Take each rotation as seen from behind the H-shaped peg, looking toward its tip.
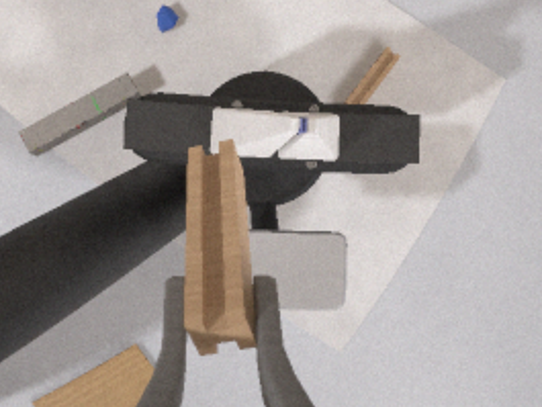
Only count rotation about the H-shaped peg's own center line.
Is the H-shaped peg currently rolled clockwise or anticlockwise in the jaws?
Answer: Anticlockwise
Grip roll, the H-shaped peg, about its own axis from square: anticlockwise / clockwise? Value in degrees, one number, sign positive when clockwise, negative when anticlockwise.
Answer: -15
